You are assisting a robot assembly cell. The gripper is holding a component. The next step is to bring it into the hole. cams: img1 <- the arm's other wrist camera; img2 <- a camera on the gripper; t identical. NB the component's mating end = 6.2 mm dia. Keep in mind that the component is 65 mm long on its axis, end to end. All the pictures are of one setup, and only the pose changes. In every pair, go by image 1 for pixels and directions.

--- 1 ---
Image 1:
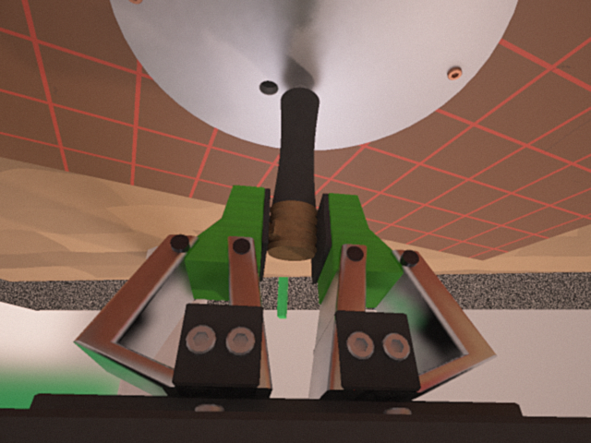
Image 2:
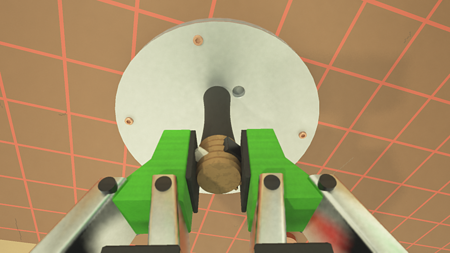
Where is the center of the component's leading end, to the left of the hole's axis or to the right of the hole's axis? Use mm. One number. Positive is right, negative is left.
12

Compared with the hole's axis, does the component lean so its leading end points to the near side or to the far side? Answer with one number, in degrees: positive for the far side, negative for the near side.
-1
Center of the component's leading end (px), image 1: (300, 90)
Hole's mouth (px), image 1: (268, 88)
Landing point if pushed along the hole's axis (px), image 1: (300, 89)

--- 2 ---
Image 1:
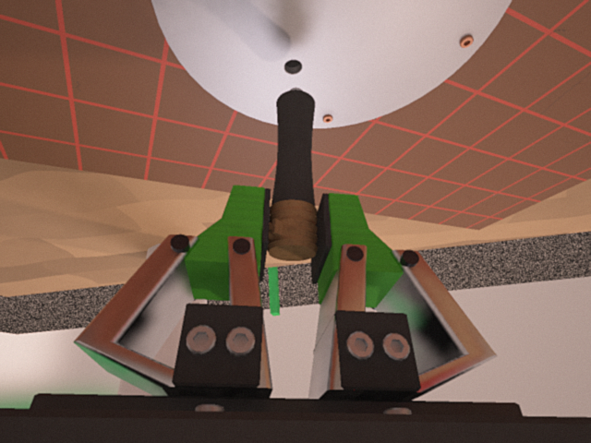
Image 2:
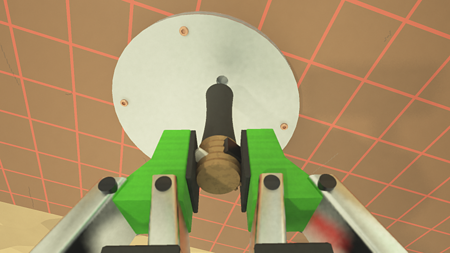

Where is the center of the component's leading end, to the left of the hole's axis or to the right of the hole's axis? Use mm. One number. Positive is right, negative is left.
0

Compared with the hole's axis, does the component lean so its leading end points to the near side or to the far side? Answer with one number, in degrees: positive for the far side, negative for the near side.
1
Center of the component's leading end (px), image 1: (296, 93)
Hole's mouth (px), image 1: (293, 67)
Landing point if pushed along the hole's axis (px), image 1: (293, 67)

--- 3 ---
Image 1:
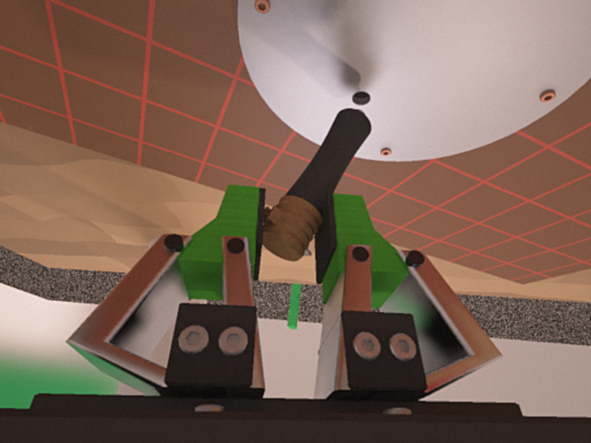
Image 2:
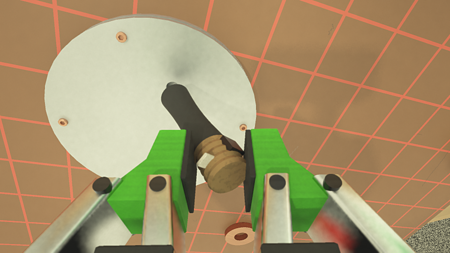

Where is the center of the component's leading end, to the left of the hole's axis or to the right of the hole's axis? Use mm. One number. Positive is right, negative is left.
-1

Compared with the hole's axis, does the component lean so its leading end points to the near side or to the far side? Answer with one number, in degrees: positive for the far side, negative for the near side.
8
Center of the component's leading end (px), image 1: (358, 115)
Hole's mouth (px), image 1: (361, 98)
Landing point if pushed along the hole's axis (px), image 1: (359, 100)

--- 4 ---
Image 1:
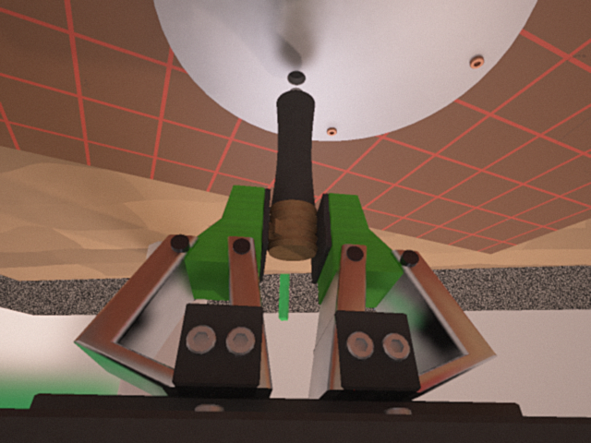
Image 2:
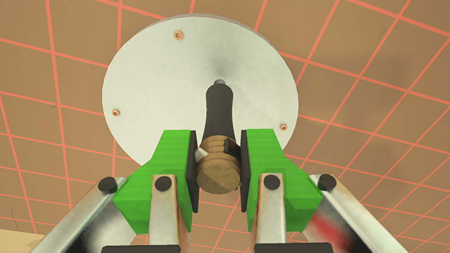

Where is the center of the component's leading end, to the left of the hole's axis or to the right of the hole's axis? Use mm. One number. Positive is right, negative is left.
0

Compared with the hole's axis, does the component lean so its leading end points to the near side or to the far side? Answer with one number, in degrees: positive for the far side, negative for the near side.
0
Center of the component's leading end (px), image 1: (296, 93)
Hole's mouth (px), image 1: (296, 78)
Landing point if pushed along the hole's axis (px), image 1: (296, 78)

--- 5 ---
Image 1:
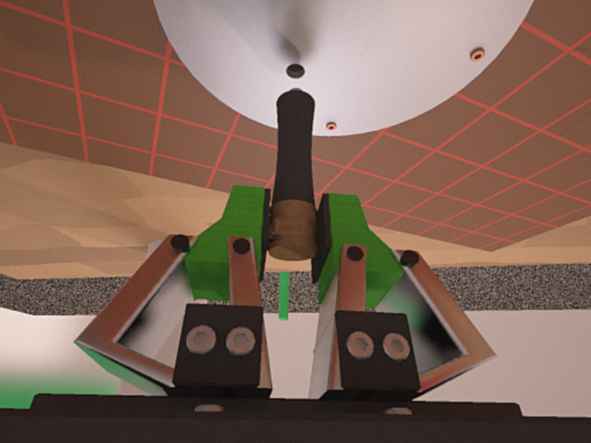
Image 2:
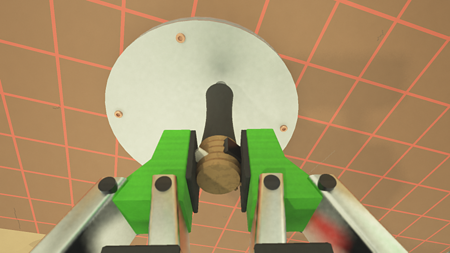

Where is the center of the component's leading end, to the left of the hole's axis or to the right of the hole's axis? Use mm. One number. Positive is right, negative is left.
0

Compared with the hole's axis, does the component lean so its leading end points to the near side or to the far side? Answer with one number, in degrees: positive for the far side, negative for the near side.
0
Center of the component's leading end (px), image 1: (296, 93)
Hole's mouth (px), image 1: (295, 71)
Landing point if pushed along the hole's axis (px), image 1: (296, 75)
